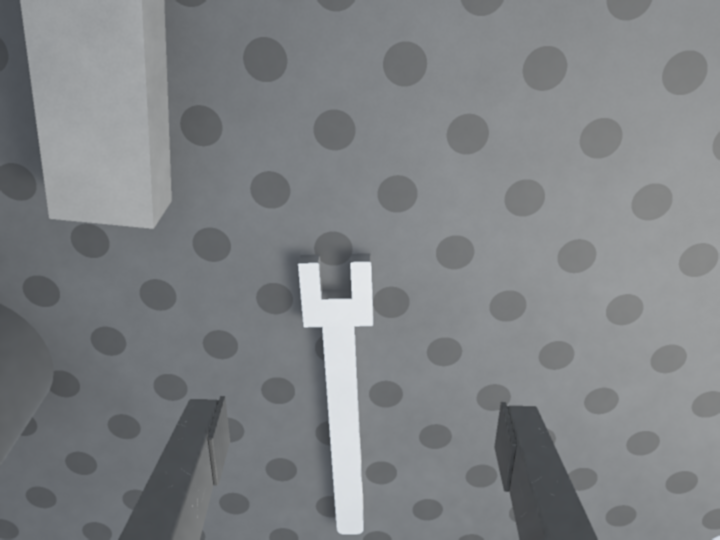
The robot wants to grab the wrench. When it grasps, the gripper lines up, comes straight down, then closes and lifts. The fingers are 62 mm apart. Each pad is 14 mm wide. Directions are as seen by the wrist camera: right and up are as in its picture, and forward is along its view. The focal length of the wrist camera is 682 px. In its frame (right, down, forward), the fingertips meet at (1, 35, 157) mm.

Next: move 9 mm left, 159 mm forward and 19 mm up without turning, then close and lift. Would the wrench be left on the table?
No

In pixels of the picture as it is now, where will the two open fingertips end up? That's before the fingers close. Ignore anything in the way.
(275, 302) and (409, 305)

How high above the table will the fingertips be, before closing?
3 mm
